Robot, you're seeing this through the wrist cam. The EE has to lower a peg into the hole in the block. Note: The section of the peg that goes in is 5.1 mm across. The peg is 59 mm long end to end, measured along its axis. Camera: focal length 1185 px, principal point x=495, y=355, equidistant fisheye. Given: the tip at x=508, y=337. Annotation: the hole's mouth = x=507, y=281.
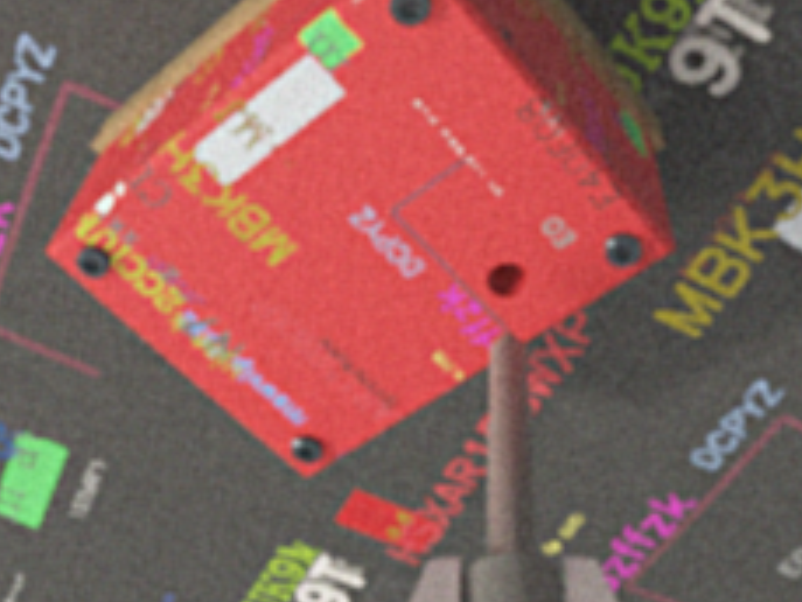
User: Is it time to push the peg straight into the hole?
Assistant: Yes. It's lined up and straight, so push it straight in.
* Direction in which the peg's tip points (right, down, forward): [0.00, -0.61, 0.79]
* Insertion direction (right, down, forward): [0.00, -0.61, 0.79]
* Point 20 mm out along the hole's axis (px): x=509, y=368
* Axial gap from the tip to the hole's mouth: 13.5 mm
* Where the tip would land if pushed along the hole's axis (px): x=508, y=281
